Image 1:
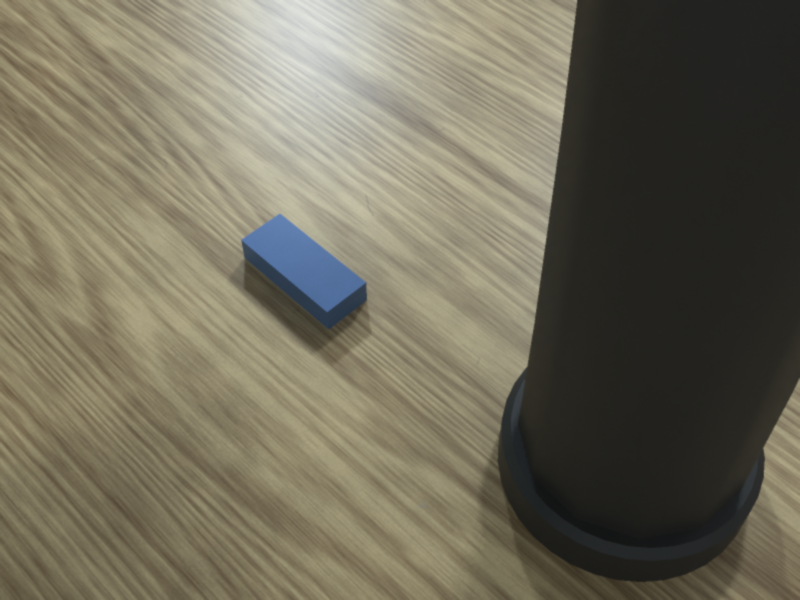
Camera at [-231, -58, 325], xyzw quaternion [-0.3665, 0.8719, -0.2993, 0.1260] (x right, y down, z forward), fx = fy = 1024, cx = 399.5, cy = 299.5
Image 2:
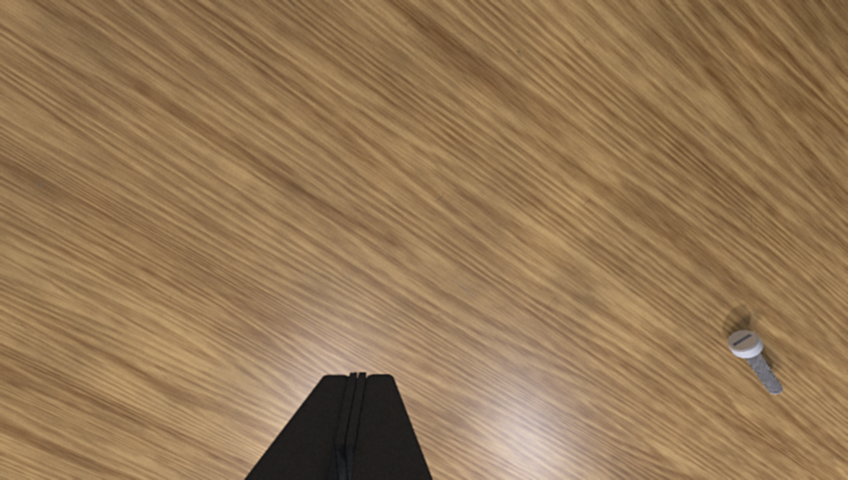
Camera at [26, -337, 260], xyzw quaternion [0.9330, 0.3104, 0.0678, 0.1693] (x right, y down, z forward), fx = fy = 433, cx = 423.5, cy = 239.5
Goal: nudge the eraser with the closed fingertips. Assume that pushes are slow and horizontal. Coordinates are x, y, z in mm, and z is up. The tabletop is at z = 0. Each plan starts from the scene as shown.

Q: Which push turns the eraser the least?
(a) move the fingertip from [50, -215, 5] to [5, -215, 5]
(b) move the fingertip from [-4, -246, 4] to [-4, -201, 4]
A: (a)
